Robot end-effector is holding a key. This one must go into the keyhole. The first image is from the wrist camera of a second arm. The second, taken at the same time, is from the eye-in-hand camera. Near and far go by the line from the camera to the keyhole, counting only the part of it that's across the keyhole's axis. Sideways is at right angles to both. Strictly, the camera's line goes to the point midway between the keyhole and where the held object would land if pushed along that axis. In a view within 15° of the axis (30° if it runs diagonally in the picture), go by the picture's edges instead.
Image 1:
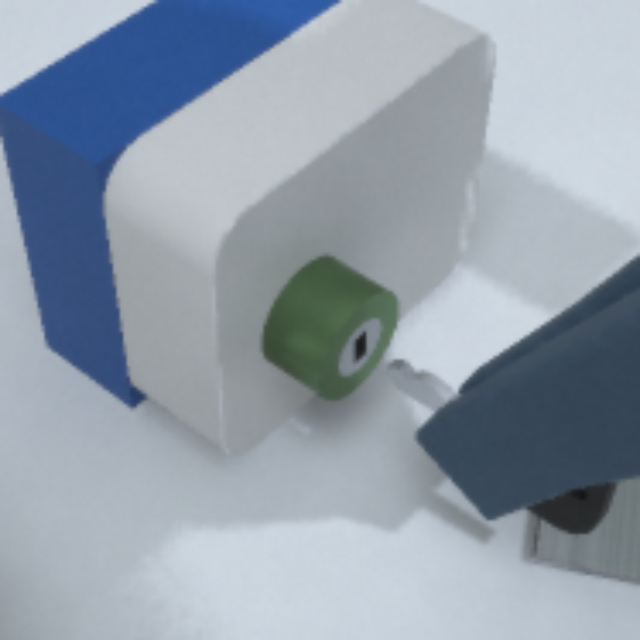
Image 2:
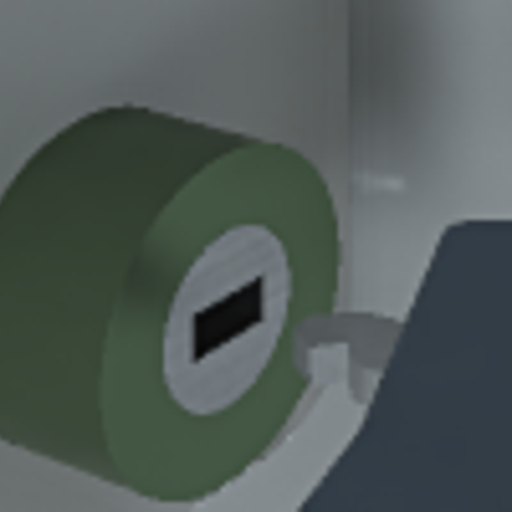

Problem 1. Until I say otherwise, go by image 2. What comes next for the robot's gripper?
It's lined up and straight, so push it straight in.
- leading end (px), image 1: (389, 366)
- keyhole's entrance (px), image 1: (360, 347)
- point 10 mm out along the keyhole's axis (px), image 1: (403, 374)
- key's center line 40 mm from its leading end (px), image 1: (580, 482)
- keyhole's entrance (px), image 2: (228, 318)
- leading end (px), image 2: (303, 339)
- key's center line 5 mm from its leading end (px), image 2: (360, 356)
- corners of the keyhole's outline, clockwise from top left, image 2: (191, 315), (262, 274), (262, 320), (192, 364)
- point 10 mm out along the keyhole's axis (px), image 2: (337, 353)
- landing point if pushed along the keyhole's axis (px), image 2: (229, 315)
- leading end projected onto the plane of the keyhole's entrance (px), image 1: (360, 347)
